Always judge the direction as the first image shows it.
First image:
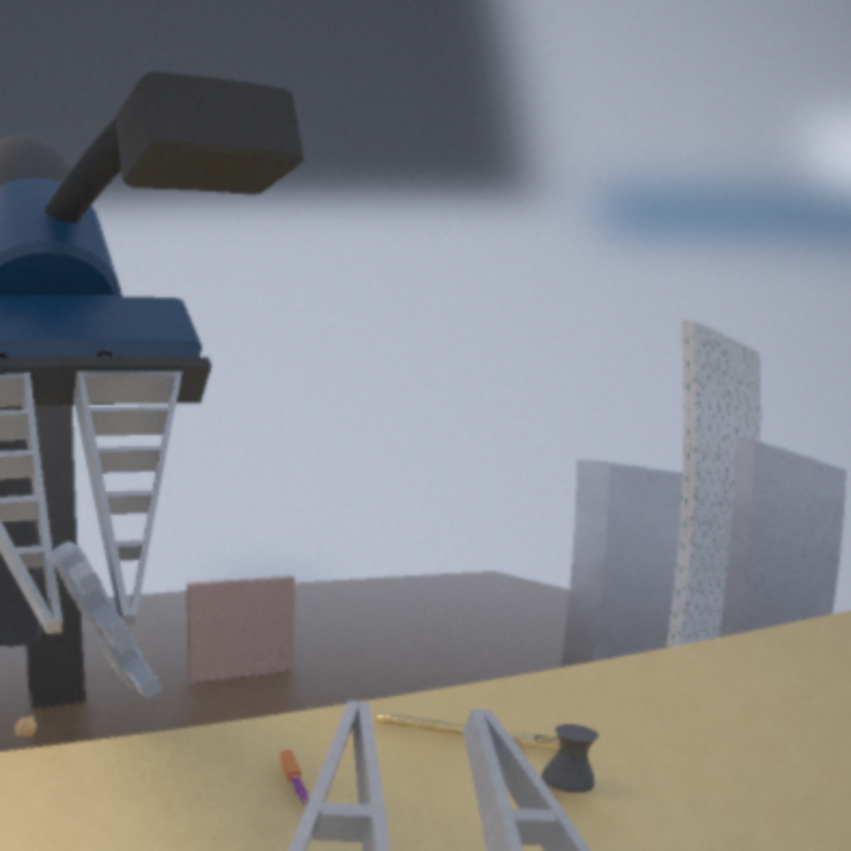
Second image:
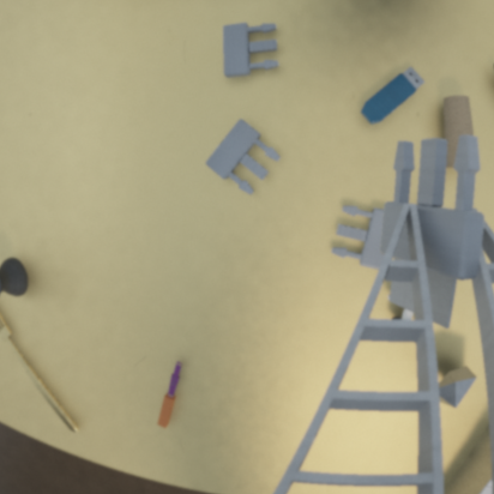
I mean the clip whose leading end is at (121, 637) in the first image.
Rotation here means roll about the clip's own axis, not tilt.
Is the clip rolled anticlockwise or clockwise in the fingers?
anticlockwise

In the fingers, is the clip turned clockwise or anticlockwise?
anticlockwise
